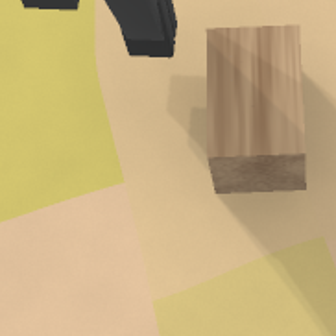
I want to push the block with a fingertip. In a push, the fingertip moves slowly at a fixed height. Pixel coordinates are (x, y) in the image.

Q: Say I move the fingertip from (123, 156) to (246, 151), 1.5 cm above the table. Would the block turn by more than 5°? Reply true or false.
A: true
